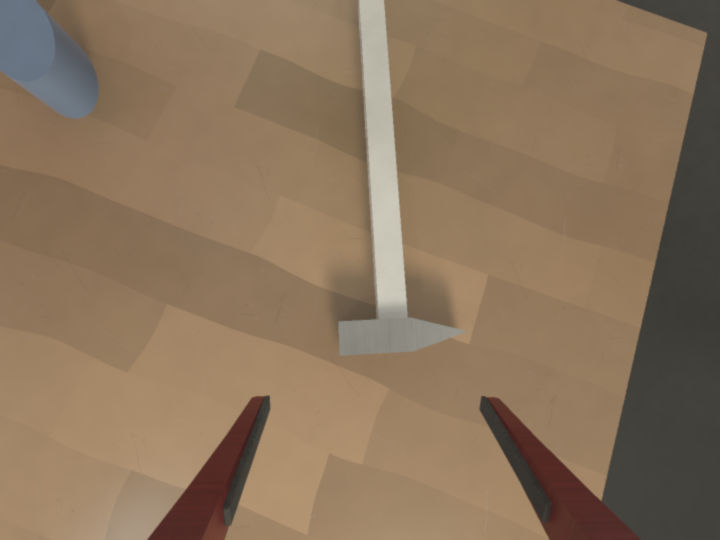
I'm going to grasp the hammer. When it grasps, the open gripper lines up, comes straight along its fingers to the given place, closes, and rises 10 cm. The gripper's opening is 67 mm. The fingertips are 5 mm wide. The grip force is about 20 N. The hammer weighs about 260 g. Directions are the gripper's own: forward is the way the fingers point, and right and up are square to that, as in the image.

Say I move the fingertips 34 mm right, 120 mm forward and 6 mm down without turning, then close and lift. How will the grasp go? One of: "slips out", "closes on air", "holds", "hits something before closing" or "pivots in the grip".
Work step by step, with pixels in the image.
Open fingertips: [362, 293] and [461, 295]
Their height above the table: 10 mm
Way in: clear.
The fingers overlap it by 7 mm from their tips.
Width at the pads: 18 mm
Once gripped, the pads press on it head-on.
Weight: about 260 g
Center of mass: [387, 299]
The pads can hold that.
Answer: holds
